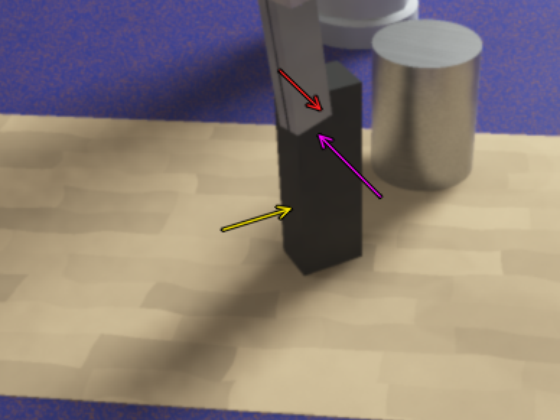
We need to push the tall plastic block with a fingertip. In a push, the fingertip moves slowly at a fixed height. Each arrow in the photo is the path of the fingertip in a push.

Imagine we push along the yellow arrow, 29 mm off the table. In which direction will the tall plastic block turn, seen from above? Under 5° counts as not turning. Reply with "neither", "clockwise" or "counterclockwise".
clockwise
